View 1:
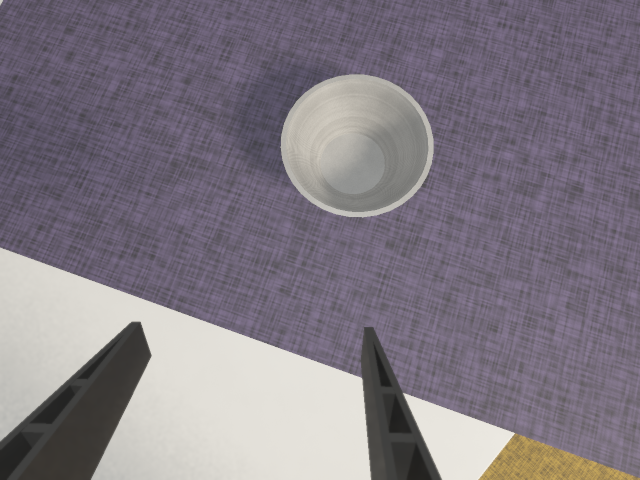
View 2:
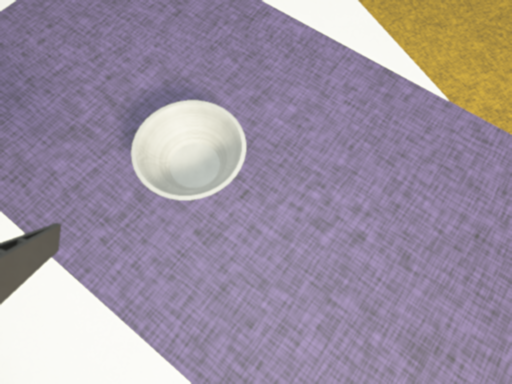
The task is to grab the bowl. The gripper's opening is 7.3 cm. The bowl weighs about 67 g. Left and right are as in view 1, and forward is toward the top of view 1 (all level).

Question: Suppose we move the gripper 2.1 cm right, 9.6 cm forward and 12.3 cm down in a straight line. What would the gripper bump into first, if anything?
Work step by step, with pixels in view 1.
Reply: Path of the gripper's tip: [253, 341] to [319, 188]
Height above the table: 13.4 cm to 1.2 cm
After 12.0 cm, a finger hits the bowl at [368, 215].
Answer: The bowl
